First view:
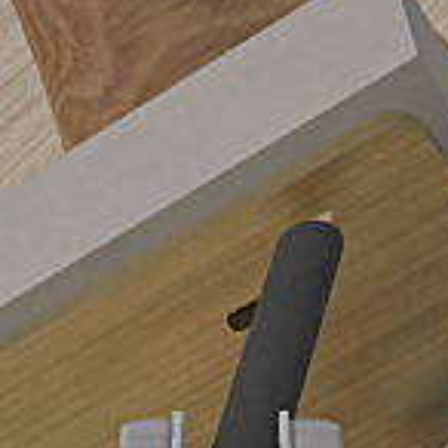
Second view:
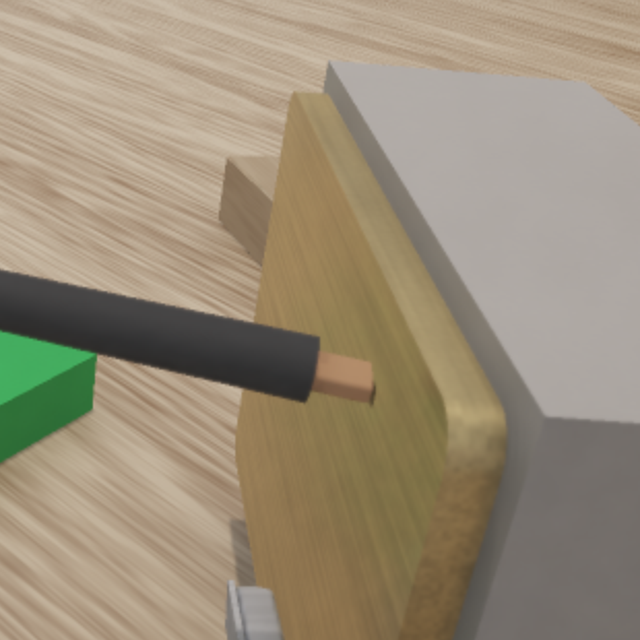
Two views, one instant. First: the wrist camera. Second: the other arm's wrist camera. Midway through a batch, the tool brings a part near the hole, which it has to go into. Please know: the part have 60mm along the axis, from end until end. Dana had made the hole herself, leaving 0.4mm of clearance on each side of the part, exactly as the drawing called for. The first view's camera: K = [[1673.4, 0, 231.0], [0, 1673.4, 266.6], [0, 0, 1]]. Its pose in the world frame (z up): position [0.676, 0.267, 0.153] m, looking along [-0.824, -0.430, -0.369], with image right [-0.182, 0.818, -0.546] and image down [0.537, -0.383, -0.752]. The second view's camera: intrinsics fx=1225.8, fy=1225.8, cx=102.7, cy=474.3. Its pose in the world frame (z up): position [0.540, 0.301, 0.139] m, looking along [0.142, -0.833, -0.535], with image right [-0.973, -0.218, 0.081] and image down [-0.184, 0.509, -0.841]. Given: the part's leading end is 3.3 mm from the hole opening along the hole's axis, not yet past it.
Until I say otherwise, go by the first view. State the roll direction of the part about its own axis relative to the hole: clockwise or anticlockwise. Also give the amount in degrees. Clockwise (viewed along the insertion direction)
3° clockwise
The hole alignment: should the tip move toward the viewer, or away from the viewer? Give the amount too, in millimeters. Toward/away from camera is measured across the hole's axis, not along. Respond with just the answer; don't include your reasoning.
11 mm away
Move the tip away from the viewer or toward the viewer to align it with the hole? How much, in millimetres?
11 mm away
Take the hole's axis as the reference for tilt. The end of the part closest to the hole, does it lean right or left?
It leans right.
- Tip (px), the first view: (316, 225)
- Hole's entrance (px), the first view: (252, 312)
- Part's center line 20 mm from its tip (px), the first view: (287, 318)
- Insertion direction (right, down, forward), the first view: [0.00, -0.44, 0.90]
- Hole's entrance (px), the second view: (368, 386)
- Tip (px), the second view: (369, 382)
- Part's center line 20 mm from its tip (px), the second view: (145, 332)
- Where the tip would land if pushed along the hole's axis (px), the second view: (407, 385)
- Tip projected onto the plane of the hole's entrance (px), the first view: (314, 211)
